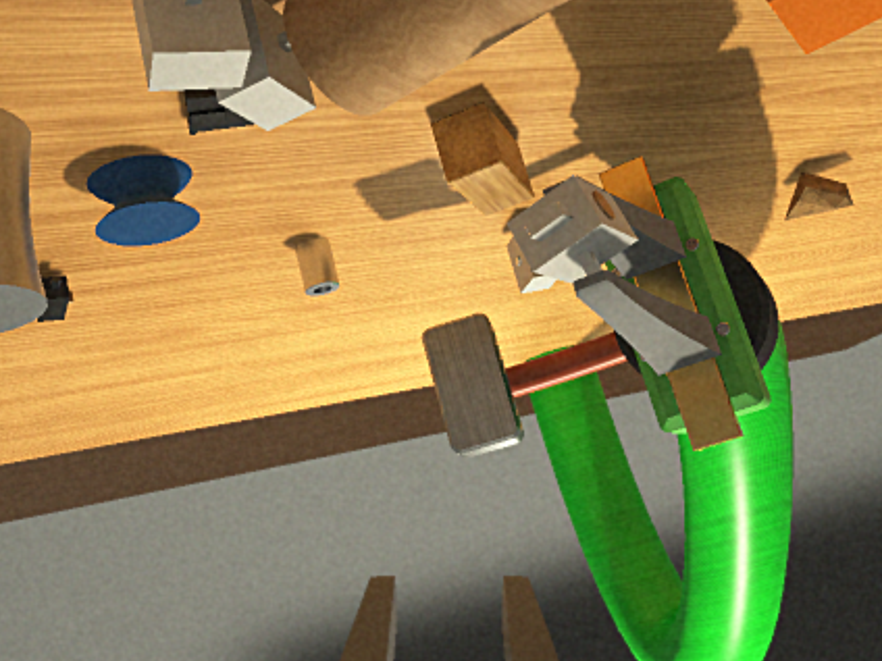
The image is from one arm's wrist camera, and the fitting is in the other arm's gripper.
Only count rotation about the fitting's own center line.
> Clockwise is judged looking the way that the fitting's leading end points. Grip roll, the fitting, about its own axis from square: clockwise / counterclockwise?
clockwise
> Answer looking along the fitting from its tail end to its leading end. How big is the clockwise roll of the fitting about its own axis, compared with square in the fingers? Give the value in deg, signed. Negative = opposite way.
12
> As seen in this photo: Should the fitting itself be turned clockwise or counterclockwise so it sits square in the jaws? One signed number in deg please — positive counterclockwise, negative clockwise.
-12
